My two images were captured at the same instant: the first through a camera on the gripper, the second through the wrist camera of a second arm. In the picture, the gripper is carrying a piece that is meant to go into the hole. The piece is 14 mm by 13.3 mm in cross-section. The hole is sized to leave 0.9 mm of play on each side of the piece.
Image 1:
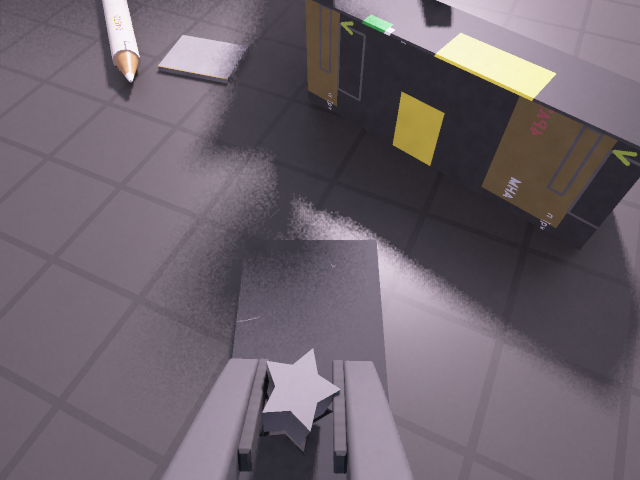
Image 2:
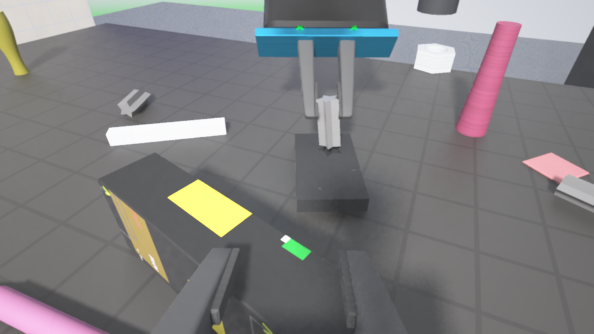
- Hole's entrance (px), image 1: (292, 411)
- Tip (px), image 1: (291, 412)
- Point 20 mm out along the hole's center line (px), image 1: (287, 385)
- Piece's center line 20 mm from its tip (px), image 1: (295, 398)
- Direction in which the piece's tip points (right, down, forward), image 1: [-0.10, 0.47, 0.88]
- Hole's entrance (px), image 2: (330, 148)
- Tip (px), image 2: (330, 144)
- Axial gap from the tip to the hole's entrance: 3 mm
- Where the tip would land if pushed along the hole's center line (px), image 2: (330, 147)
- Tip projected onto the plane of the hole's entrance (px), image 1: (292, 415)
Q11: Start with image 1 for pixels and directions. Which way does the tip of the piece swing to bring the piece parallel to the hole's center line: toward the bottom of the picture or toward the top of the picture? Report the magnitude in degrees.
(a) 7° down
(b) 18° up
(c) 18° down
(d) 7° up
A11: a
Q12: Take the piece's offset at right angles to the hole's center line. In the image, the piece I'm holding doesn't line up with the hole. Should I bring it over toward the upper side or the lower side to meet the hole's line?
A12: upper
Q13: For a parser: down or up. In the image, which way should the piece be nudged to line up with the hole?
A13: up
